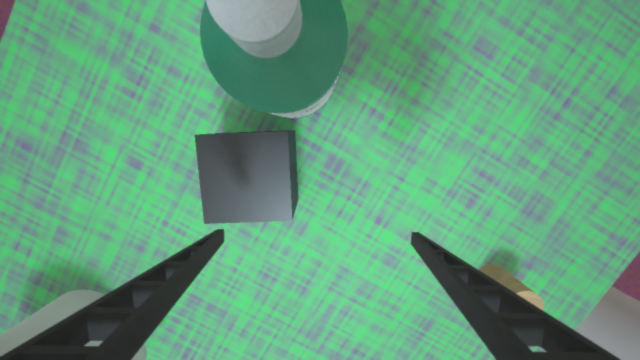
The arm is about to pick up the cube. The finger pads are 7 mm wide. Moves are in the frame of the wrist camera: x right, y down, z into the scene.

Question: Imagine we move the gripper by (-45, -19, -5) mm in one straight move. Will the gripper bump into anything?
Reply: No

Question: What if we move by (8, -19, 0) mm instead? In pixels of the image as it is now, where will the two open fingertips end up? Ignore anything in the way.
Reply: (240, 197) and (426, 200)

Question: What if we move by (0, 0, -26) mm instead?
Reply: (204, 246) and (430, 250)

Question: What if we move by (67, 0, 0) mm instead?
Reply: (356, 234) and (543, 237)

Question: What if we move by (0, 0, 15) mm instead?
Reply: (233, 230) and (402, 232)

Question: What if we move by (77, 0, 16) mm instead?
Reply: (371, 229) and (539, 232)

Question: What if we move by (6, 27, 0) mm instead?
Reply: (236, 289) and (423, 292)

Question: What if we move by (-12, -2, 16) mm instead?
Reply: (212, 226) and (380, 228)

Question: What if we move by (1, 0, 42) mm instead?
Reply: (246, 223) and (392, 225)
